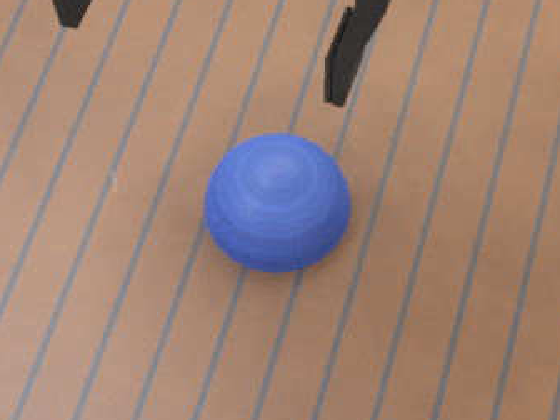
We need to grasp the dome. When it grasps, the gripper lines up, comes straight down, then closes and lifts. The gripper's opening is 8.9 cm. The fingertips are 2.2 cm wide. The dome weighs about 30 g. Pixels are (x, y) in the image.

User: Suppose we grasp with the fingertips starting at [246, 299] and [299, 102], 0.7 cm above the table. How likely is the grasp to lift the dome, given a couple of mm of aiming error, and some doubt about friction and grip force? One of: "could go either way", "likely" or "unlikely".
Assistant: likely
